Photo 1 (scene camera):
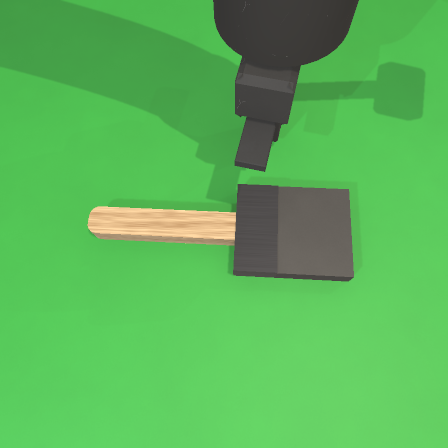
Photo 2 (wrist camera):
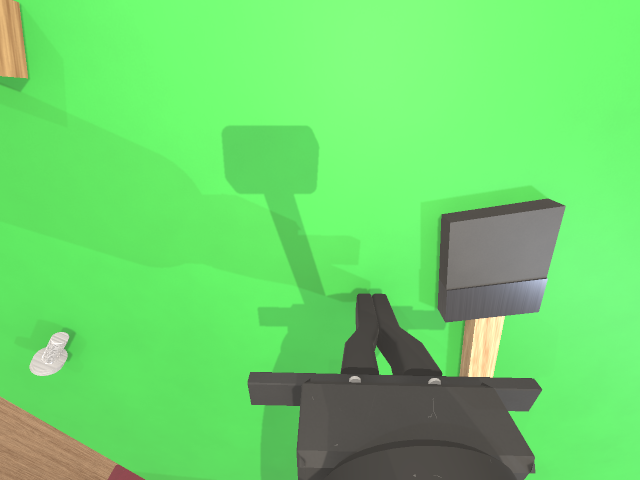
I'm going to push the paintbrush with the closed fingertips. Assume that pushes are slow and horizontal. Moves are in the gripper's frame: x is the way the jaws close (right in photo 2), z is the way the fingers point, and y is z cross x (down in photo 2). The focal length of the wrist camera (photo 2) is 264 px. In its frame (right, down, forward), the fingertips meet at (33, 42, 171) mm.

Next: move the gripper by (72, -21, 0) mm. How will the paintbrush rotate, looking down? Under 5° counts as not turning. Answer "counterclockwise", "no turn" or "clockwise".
clockwise

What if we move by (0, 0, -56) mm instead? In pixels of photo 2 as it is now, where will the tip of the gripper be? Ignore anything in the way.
(389, 387)

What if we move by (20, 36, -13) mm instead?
(397, 360)
